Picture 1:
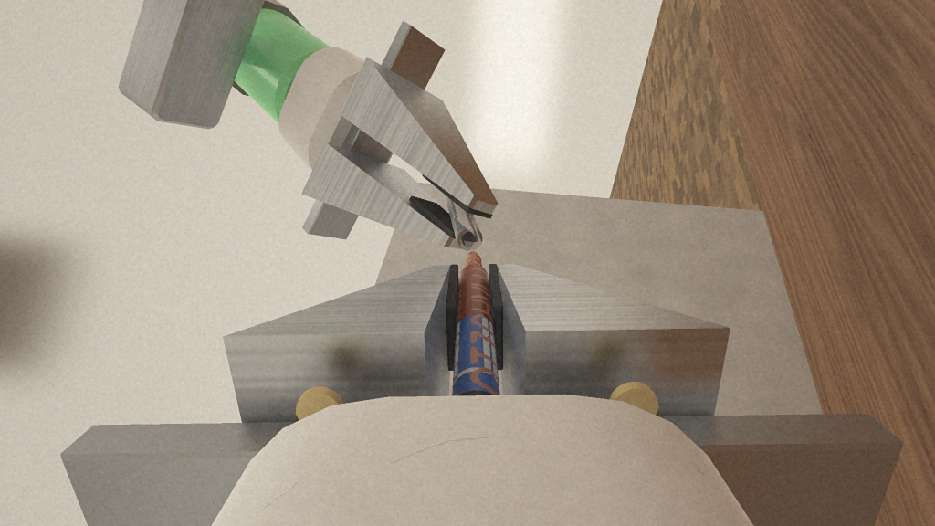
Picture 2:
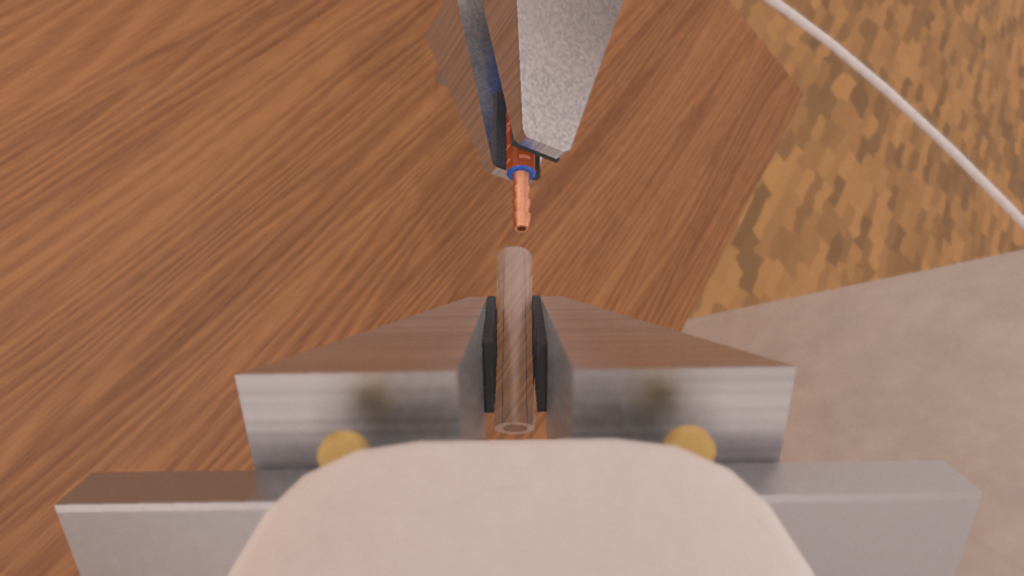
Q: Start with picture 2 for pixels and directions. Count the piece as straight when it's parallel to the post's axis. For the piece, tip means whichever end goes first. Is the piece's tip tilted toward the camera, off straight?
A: No.
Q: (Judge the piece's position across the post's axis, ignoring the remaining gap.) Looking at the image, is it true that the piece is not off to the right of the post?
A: Yes
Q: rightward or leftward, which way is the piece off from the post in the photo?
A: leftward
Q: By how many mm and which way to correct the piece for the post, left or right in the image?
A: 1.9 mm right
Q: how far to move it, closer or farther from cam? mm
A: farther, 2.4 mm
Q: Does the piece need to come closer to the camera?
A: No.
